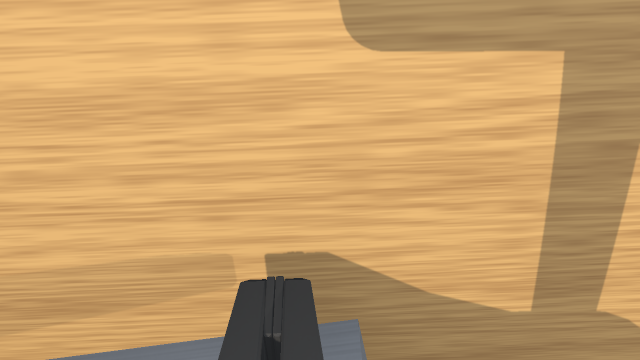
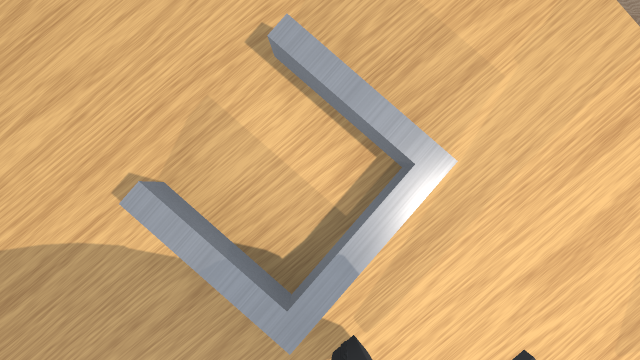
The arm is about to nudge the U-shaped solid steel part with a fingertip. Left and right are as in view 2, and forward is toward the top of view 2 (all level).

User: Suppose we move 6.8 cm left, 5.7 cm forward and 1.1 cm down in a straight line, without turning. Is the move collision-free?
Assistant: No
